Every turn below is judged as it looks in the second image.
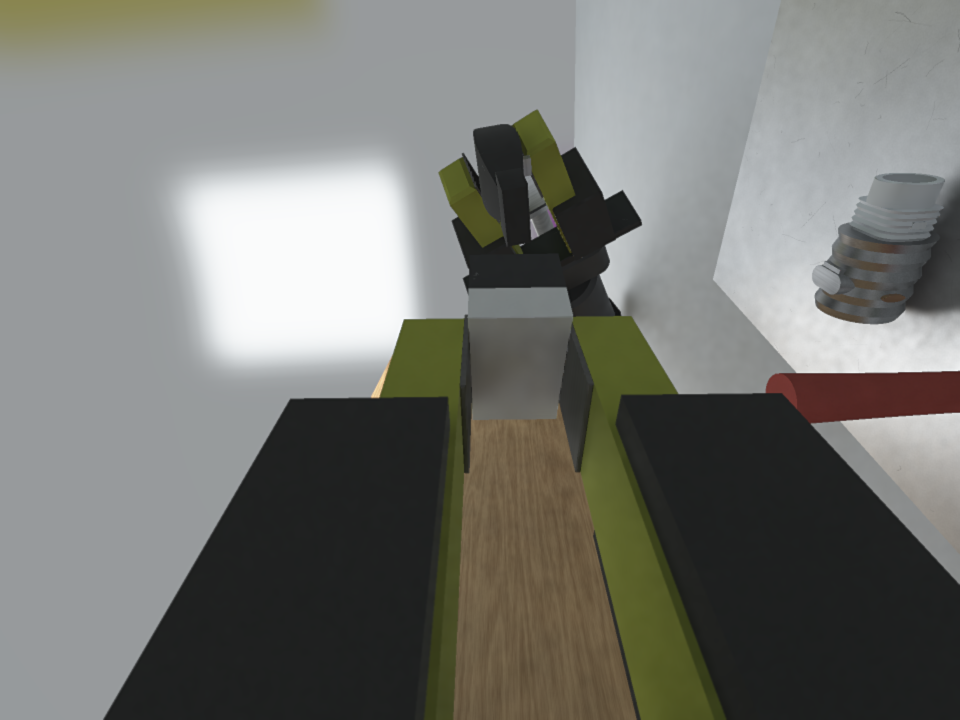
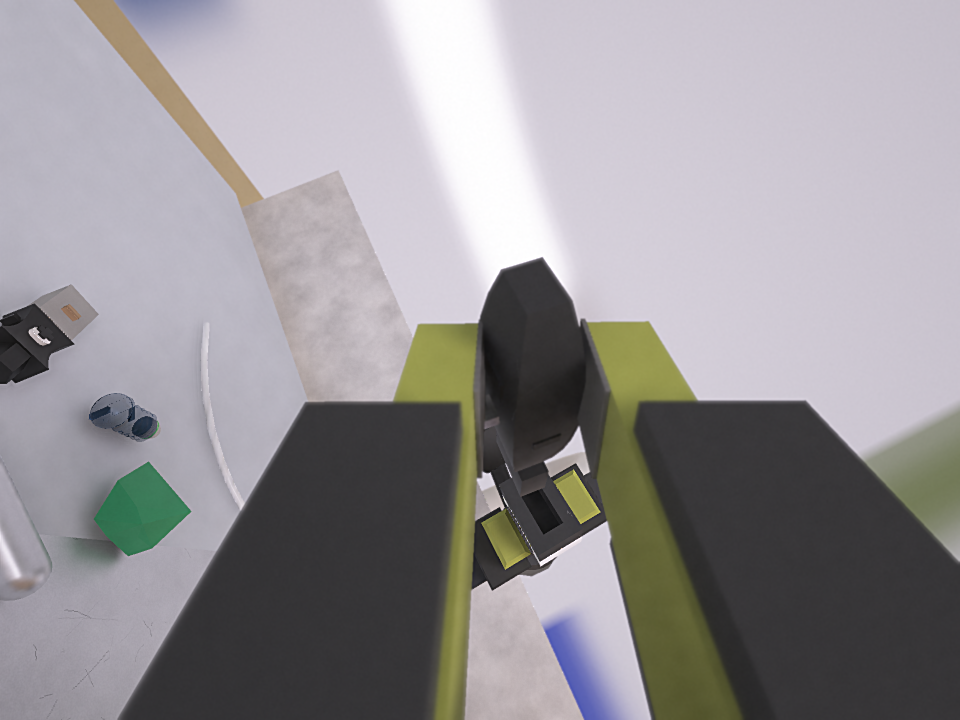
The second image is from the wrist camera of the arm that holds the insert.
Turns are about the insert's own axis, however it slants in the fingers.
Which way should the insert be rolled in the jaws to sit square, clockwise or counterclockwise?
Clockwise
